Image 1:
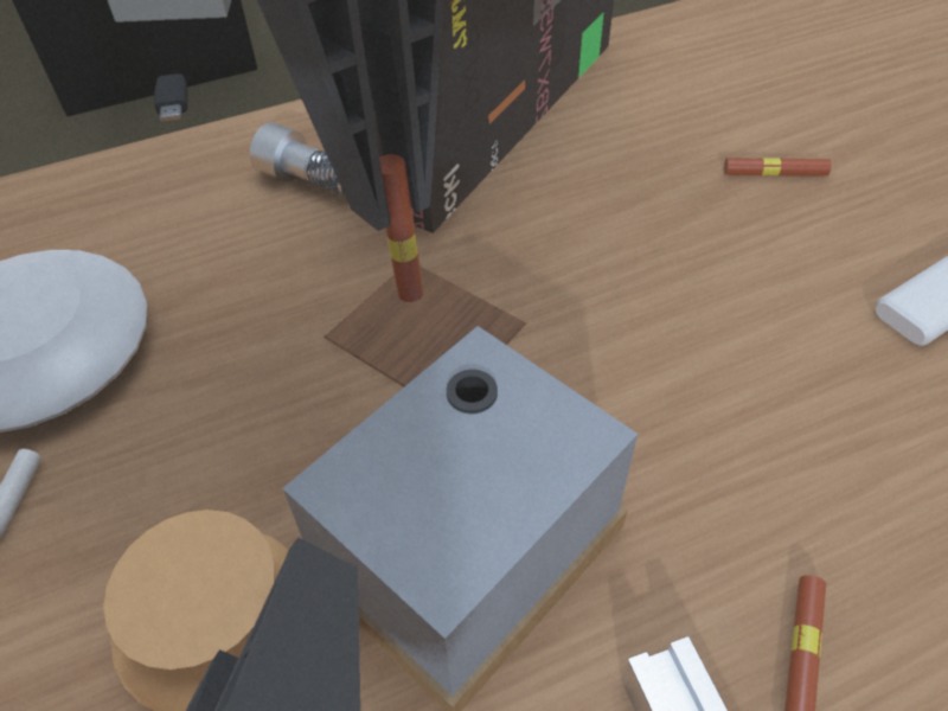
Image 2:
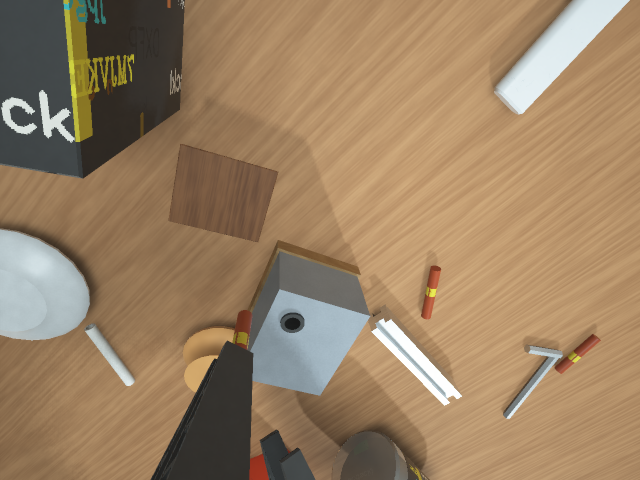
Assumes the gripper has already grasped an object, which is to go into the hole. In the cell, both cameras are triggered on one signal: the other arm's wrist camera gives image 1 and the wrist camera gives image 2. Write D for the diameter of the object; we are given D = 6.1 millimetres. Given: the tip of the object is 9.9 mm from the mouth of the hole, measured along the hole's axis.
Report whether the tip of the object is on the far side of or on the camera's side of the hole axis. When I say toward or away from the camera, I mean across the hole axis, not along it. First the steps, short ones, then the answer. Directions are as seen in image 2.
Image 2: tip at (245, 315), hole at (292, 323)
Image 1: tip at (410, 292), hole at (471, 389)
Let g be the gap along the axis, d the offset away from image 2's camera, and s the offset to the right in image 2
s ≈ -21.0 mm
In image 2 it looks -4.6 mm out along the axis: 0.67 g + 0.74 d + 0.07 s = -4.6
In image 1 it looks 22.7 mm out along the axis: 0.6 g - 0.72 d - 0.34 s = 22.7
Solving: g = 10.0 mm, d = -13.3 mm
=> camera's side
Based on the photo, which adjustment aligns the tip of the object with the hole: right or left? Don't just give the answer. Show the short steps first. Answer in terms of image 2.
Tip at (245, 315), hole at (292, 323)
Gap along the axis ≈ 9.9 mm
Pushed straight in, it lands at (247, 300)
Its miss has a component of 46.3 px left
Scale that way ≈ 2.2 px/mm
Offset = 46.3 / 2.2 = 21.0 mm
=> right
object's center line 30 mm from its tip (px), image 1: (393, 189)
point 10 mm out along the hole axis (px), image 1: (470, 360)
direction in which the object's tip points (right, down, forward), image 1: [0.06, 0.63, 0.77]
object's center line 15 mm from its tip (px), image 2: (240, 341)
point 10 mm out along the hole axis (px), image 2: (293, 339)
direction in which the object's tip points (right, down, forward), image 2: [-0.05, -0.50, 0.86]
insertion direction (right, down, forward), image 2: [-0.09, -0.49, 0.87]
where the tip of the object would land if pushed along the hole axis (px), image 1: (413, 321)
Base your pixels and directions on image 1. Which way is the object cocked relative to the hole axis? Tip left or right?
right
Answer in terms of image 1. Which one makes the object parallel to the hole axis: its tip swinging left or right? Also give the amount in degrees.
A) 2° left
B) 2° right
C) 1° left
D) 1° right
A
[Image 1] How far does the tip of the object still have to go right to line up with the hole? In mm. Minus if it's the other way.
12.1
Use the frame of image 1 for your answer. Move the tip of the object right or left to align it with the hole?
right
